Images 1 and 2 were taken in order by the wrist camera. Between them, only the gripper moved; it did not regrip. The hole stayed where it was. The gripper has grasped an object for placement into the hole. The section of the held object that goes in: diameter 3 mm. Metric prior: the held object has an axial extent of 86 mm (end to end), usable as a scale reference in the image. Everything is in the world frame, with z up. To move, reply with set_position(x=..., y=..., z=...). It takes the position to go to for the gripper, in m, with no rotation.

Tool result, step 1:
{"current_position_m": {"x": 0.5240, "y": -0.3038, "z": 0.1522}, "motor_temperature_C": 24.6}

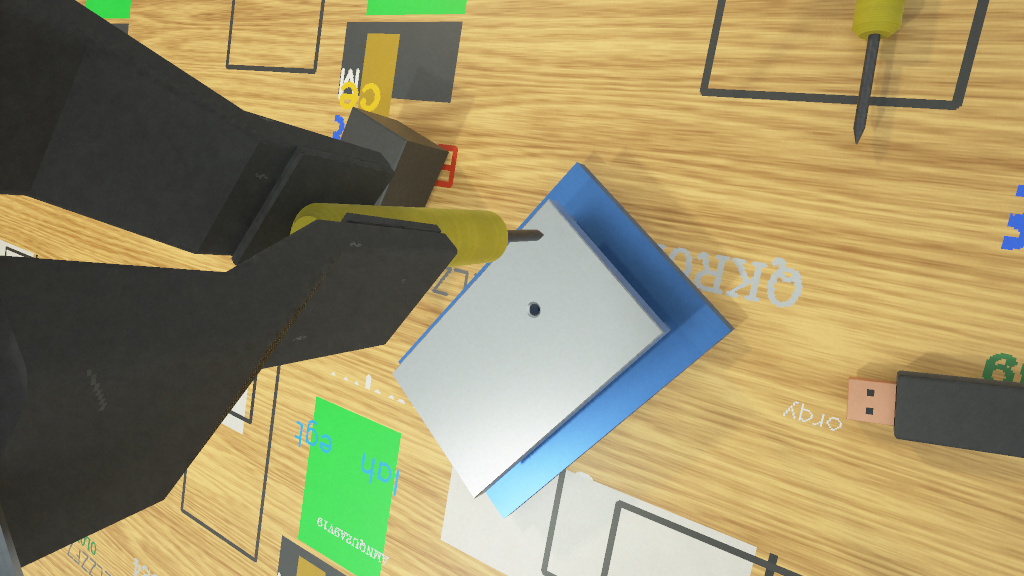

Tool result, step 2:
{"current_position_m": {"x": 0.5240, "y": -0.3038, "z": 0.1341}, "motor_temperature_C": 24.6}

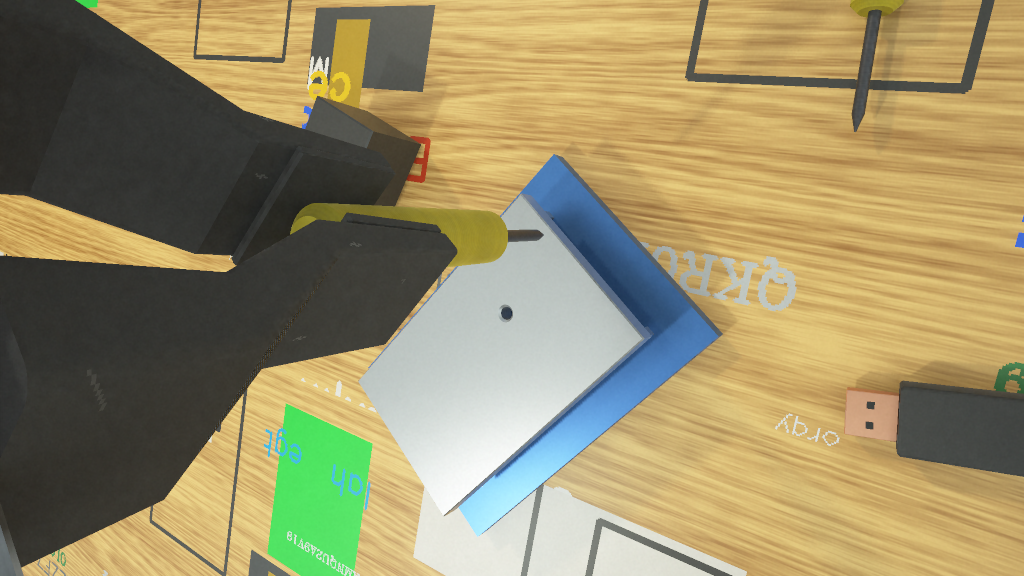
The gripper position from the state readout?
{"x": 0.5240, "y": -0.3038, "z": 0.1341}

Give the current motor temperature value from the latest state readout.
24.6 C
